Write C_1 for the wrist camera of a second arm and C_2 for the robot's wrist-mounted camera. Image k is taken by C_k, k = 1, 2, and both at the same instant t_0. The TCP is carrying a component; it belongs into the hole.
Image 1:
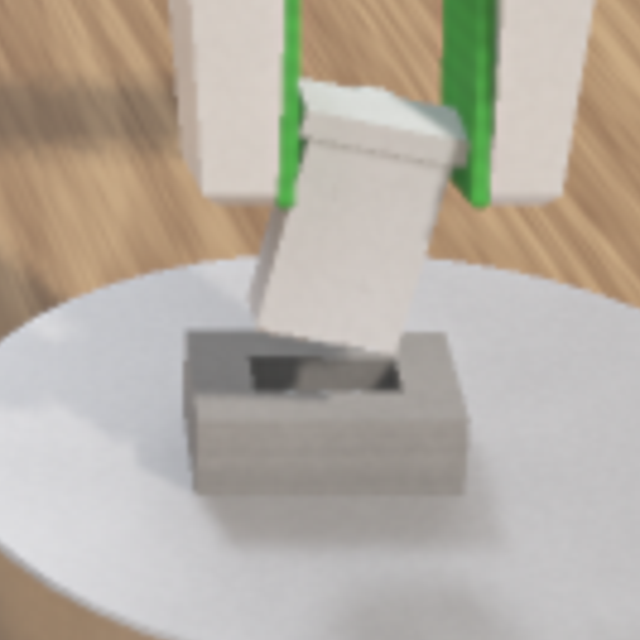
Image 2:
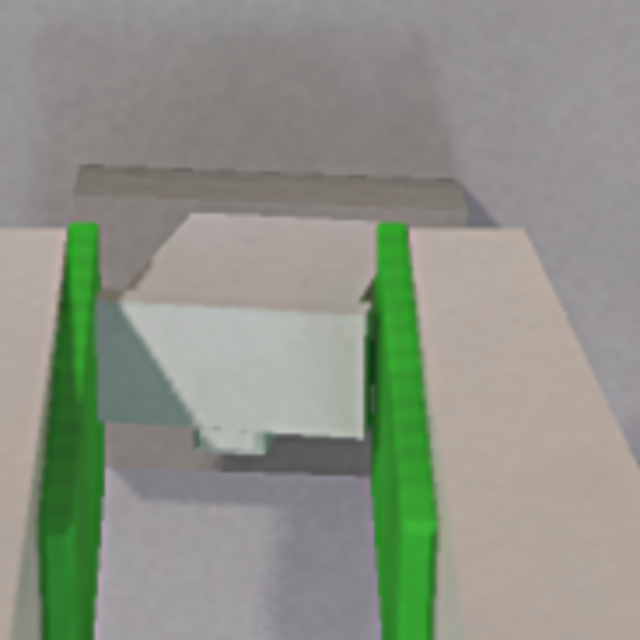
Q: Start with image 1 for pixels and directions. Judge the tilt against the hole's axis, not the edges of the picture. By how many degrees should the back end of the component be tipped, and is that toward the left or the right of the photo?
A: 11°, toward the left.

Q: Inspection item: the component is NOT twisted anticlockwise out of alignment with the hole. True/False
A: False

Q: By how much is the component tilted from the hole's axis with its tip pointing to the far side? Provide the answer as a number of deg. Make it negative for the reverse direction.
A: -1

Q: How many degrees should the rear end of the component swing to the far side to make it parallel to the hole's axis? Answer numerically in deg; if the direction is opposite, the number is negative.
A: -1

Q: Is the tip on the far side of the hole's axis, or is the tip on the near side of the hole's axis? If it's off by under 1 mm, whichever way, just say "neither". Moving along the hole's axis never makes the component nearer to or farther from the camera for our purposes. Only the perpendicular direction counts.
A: Near side

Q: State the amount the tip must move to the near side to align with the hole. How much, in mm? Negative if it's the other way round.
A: -6.1
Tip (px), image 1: (320, 328)
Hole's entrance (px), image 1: (325, 374)
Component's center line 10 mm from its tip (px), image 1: (355, 206)
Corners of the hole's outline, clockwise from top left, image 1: (248, 356), (395, 358), (403, 393), (254, 391)
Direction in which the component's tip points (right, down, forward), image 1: [-0.29, 0.84, 0.46]
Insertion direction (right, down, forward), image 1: [-0.10, 0.86, 0.50]
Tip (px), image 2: (299, 266)
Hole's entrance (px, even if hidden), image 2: (264, 339)
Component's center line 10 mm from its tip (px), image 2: (260, 321)
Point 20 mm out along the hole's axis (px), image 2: (268, 471)
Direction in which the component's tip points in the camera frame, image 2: [0.20, -0.28, 0.94]
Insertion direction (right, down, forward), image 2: [0.00, -0.30, 0.95]
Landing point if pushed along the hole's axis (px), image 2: (296, 228)
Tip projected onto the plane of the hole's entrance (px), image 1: (315, 412)

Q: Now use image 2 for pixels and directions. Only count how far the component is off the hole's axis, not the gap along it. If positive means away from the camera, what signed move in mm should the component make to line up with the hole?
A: +5.8 mm

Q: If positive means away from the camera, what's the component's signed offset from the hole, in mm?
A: -5.8 mm

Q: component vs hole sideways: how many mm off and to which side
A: 1.9 mm, right

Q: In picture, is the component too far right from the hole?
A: Yes
